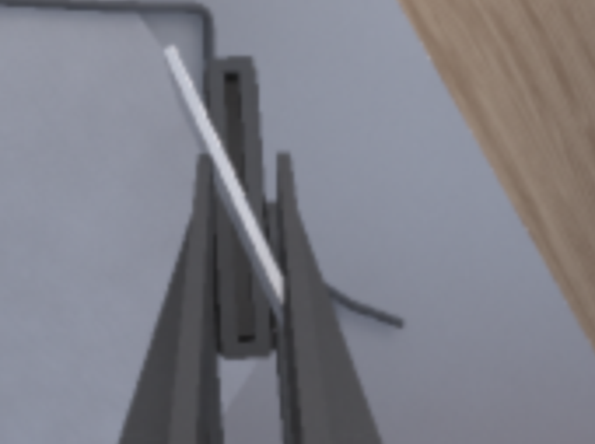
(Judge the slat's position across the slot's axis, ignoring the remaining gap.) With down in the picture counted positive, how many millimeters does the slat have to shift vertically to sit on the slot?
-3.0 mm
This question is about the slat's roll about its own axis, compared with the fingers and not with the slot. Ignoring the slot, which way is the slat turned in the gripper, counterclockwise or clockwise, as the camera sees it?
It's turned counterclockwise in the gripper.
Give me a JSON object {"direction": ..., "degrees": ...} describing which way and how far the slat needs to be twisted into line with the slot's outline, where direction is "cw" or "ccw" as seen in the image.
{"direction": "cw", "degrees": 22}
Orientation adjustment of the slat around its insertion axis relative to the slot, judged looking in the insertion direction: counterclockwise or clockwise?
clockwise
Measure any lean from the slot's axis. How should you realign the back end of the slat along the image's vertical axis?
Tilt it down
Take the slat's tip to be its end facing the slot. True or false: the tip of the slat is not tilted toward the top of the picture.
True
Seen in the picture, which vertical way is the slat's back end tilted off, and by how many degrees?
Up, 5°
